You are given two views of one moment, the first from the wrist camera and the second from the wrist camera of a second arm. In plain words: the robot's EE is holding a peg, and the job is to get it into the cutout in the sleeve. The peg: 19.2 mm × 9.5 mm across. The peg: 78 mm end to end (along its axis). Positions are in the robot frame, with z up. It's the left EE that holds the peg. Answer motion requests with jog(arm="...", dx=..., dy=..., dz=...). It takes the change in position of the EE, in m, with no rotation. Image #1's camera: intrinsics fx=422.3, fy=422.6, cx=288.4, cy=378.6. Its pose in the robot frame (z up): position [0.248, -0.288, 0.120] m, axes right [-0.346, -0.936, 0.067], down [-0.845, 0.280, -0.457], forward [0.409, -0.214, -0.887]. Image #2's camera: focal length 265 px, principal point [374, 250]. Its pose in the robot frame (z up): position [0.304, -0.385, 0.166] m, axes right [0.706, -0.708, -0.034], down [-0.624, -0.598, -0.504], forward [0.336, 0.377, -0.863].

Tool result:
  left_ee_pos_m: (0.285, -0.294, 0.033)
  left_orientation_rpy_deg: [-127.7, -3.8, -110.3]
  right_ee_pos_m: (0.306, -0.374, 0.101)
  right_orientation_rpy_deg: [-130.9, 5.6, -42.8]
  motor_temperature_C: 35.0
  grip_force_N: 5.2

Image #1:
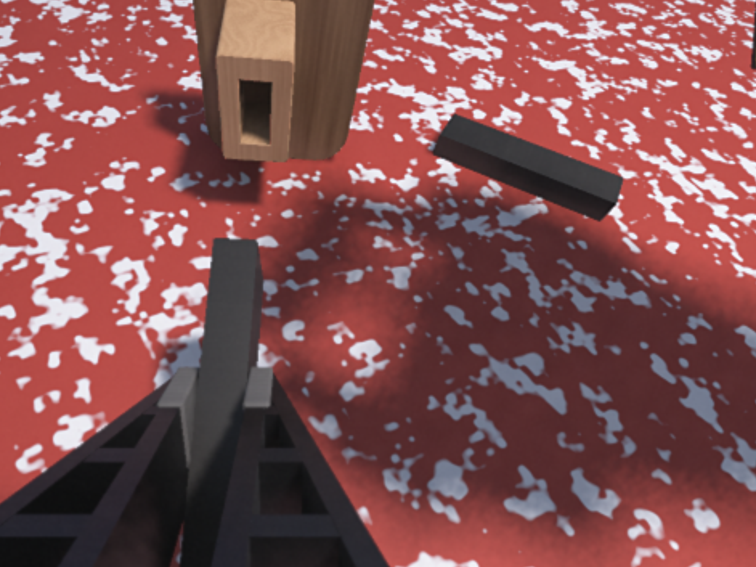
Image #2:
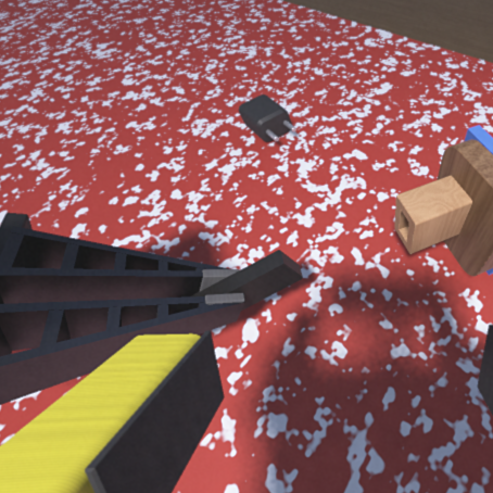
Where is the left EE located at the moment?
(0.285, -0.294, 0.033)
